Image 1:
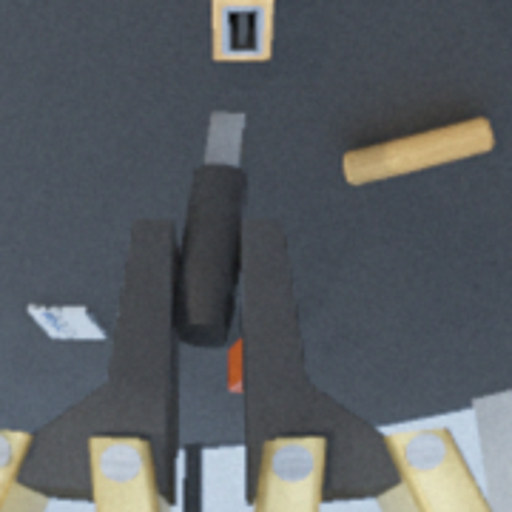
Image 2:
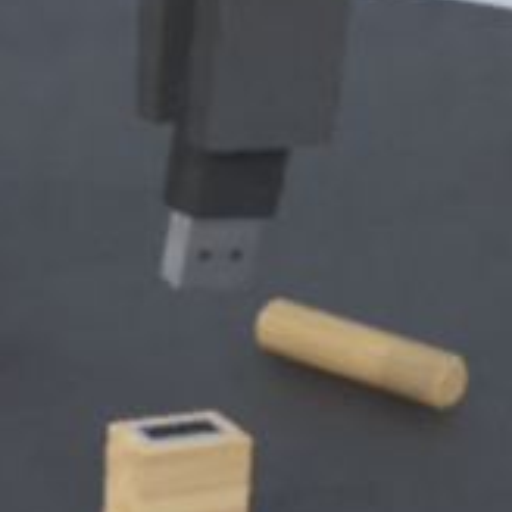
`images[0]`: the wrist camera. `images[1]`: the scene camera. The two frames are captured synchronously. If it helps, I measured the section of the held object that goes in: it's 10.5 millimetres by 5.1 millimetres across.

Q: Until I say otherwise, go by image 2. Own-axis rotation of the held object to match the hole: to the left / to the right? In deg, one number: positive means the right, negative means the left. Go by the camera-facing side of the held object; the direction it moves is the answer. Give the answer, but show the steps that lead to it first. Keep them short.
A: Across its tip, its midline runs from (169,283) to (240,282)
Matched to the hole, that would run from (169,283) to (240,282)
So it's rolled about 0°
Answer: 0

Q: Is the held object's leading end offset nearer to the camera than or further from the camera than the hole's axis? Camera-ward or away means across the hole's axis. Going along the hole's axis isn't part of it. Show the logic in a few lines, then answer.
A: Image 2: tip at (205,282), hole at (180,430)
Image 1: tip at (228,129), hole at (242,31)
Let g be the gap along the axis, d the offset away from image 2's camera, and s the offset to the right in image 2
s ≈ 2.1 mm
In image 2 it looks 19.3 mm out along the axis: 0.94 g + 0.35 d = 19.3
In image 1 it looks -2.9 mm across the axis (right is positive): 0.87 d - 0.5 s = -2.9
Solving: g = 21.3 mm, d = -2.1 mm
Answer: nearer

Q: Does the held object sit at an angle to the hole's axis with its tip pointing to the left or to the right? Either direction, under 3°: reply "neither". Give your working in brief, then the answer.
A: Tip at (205,282)
10 mm back along its center line: (218,211)
If it were straight, that would be at (209,208)
The difference has a component of 9.3 px to the right
At about 7.76 px/mm, that's 9.3 / 7.76 = 1.2 mm
Its rear end leans asin(1.2 / 10) = 7° that way, so its tip points to the left
Answer: left

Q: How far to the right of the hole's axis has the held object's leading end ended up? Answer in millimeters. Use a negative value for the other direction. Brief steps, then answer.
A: Tip at (205,282), hole at (180,430)
Gap along the axis ≈ 21.4 mm
Pushed straight in, it lands at (195,436)
Its miss has a component of 16.0 px to the right
Scale that way ≈ 7.5 px/mm
Offset = 16.0 / 7.5 = 2.1 mm
Answer: 2.1

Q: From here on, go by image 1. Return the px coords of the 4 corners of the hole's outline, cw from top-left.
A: (228,10), (258,10), (256,51), (228,51)

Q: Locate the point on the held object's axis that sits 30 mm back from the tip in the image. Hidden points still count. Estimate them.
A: (205,303)

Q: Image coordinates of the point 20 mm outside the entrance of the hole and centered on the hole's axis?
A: (245,119)

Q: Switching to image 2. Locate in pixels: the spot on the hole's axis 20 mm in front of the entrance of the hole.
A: (188,287)

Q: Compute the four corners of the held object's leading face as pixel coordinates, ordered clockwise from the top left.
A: (160,275), (231,274), (249,289), (177,291)

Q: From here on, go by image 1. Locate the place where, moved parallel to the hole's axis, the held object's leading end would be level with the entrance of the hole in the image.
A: (227,35)
